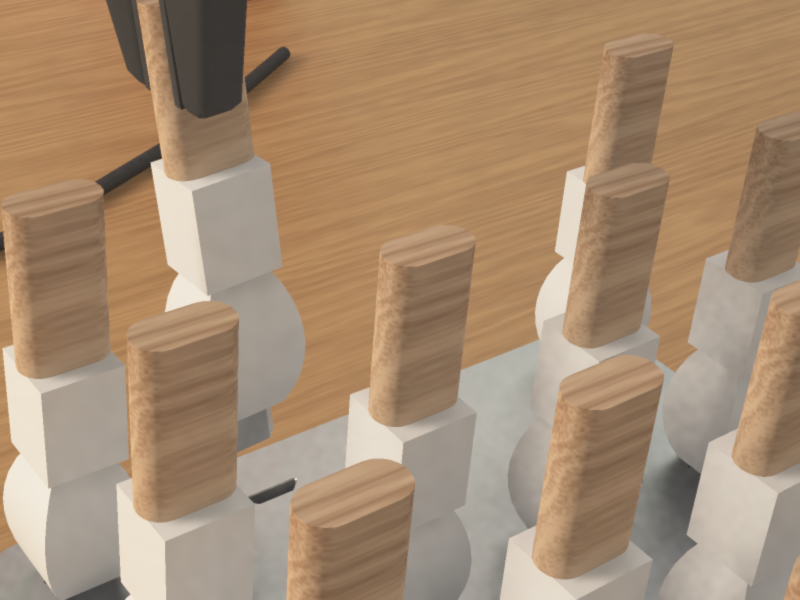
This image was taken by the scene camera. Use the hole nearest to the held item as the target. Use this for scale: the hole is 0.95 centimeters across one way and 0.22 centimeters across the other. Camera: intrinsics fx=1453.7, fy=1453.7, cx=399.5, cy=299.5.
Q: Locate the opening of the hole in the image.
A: (272, 492)

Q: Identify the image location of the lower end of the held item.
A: (250, 442)

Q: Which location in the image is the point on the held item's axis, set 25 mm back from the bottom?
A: (229, 297)

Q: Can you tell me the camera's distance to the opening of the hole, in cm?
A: 22.9 cm

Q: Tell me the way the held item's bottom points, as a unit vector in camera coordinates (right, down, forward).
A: [0.06, 0.86, 0.51]

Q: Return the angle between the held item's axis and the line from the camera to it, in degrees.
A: 54°

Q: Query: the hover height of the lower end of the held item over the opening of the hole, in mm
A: 13.3 mm

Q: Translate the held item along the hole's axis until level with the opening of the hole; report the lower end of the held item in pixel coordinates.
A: (249, 511)

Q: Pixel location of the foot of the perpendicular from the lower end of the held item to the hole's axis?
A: (274, 425)

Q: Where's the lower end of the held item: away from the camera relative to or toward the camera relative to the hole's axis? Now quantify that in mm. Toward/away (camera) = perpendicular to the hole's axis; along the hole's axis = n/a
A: Toward, 4.3 mm

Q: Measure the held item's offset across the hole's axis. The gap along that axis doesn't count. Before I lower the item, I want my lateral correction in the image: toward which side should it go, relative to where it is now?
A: The right.

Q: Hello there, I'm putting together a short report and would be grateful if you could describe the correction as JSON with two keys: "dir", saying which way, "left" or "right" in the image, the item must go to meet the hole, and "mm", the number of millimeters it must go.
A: {"dir": "right", "mm": 3.5}

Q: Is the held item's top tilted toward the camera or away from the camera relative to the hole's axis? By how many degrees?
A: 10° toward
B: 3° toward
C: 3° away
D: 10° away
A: C

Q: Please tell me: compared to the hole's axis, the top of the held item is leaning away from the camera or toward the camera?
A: Away

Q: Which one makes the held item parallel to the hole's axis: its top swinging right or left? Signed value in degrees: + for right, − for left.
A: 8

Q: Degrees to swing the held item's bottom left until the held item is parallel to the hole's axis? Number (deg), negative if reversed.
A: 8
